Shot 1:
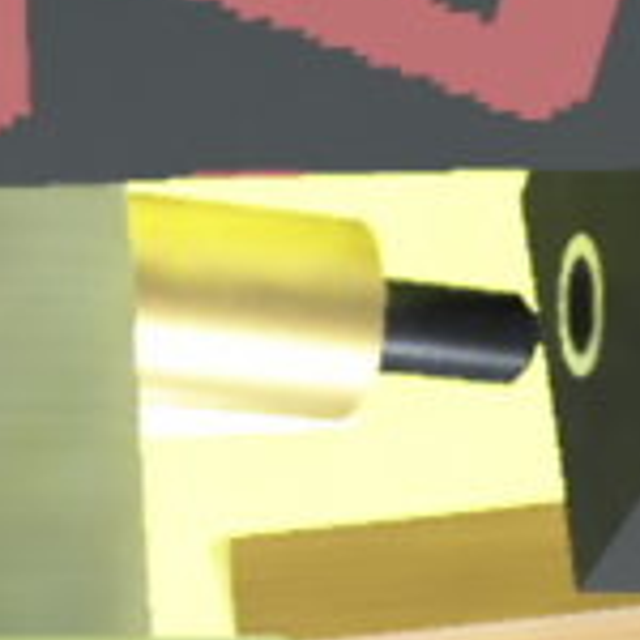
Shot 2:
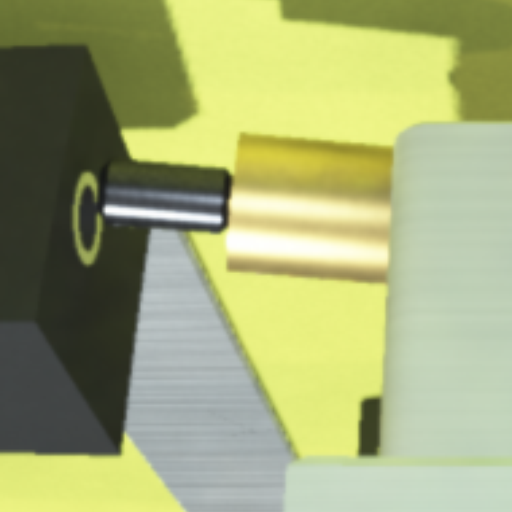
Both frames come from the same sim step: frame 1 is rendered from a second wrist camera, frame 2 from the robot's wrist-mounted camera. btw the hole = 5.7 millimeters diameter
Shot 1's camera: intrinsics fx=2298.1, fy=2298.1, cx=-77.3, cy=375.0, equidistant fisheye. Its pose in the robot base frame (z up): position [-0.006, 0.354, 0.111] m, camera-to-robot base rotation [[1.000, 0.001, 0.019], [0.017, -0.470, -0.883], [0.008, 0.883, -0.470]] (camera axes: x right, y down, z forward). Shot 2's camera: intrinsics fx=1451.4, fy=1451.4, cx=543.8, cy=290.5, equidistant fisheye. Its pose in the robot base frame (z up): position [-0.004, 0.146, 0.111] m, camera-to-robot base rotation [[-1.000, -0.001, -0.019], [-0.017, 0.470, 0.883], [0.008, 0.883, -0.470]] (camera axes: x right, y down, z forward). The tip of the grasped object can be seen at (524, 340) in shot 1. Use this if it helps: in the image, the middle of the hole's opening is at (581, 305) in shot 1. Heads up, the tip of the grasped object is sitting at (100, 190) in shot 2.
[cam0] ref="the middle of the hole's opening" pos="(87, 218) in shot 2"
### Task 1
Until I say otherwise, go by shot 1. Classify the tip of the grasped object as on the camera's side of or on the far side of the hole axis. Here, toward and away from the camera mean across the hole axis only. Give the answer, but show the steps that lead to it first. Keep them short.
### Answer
Shot 1: leading end at (524, 340), hole at (581, 305)
Shot 2: leading end at (100, 190), hole at (87, 218)
Let g be the gap along the axis, d the offset away from shot 1's camera, and s the offset downward in shot 1
s ≈ 2.0 mm
In shot 1 it looks 3.2 mm out along the axis: 0.95 g + 0.3 d = 3.2
In shot 2 it looks -2.2 mm across the axis (down is positive): -0.87 d + 0.49 s = -2.2
Solving: g = 2.2 mm, d = 3.7 mm
So: Far side
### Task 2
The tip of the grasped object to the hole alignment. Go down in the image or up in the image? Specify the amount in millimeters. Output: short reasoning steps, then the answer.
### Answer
Leading end at (524, 340), hole at (581, 305)
Gap along the axis ≈ 2.2 mm
Pushed straight in, it lands at (561, 340)
Its miss has a component of 35.1 px down in the image
Scale that way ≈ 17.88 px/mm
Offset = 35.1 / 17.88 = 2.0 mm
So: 2.0 mm up
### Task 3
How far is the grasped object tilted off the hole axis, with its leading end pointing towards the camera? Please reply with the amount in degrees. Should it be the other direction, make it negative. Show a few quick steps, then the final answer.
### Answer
If it were straight, the grasped object would be seen about 74° from end-on
It's seen about 65° from end-on
Its tail end leans 74 - 65 = 9° towards the camera, so its leading end points away from the camera
So: -9
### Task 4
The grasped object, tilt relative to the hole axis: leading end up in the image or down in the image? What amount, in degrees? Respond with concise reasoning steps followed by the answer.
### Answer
Leading end at (524, 340)
20 mm back along its center line: (190, 303)
If it were straight, that would be at (176, 339)
The difference has a component of 35.5 px up in the image
At about 18.31 px/mm, that's 35.5 / 18.31 = 1.9 mm
Its tail end leans asin(1.9 / 20) = 5° that way, so its leading end points down in the image
So: 5° down
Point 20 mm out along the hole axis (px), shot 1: (226, 303)
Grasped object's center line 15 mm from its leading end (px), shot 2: (281, 206)
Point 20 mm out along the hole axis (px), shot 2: (320, 216)
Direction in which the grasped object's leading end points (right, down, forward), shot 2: [-0.98, -0.08, -0.19]
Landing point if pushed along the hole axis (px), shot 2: (74, 190)
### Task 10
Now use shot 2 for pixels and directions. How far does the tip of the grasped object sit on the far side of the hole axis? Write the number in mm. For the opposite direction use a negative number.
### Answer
-3.5
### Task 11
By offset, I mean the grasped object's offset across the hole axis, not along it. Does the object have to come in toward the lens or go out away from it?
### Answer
out
